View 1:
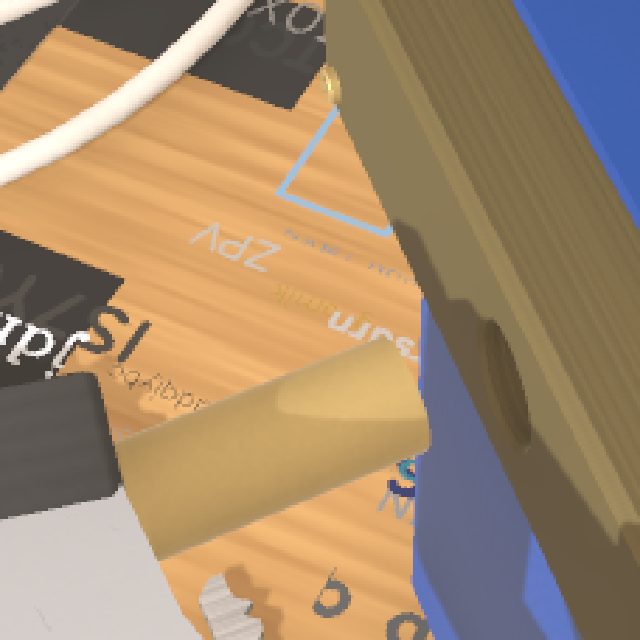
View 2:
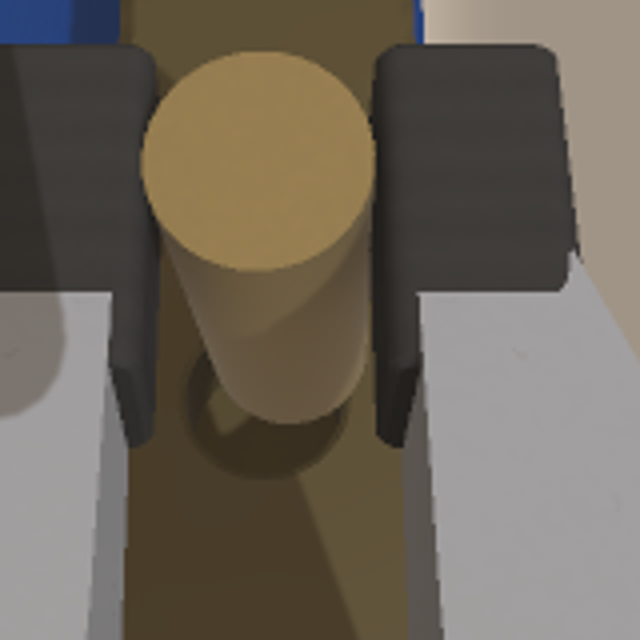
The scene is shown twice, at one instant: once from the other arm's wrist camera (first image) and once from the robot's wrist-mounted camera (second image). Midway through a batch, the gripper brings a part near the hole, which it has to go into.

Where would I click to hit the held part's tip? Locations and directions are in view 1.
(403, 393)
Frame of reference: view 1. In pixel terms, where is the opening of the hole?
(502, 384)
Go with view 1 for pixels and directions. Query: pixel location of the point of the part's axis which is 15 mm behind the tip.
(266, 449)
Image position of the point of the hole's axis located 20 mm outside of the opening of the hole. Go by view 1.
(316, 437)
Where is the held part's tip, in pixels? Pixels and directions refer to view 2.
(289, 346)
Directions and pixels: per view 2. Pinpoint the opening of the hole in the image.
(264, 394)
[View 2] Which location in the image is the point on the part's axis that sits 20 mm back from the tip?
(278, 279)
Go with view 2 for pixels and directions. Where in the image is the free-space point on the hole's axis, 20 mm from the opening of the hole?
(258, 313)
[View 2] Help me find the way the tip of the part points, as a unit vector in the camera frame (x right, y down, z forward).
[0.05, 0.36, 0.93]
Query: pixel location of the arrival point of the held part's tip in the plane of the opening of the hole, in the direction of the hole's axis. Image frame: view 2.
(290, 386)
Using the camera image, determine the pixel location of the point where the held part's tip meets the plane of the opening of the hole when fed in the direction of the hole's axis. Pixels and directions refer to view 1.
(501, 365)
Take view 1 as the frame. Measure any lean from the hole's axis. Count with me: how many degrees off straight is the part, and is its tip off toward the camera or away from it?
2 degrees, away from the camera.
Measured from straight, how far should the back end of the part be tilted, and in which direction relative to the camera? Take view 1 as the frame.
2°, away from the camera
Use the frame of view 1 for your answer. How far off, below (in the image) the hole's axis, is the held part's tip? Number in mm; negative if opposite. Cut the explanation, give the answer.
-1.8
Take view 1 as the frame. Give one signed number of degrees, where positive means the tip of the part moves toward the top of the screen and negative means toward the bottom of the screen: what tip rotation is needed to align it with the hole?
-6
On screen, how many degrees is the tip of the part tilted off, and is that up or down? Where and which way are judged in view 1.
6°, up
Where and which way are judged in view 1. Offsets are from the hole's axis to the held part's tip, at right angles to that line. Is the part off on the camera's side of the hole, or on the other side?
the camera's side
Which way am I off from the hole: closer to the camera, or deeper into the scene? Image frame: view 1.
Closer to the camera.
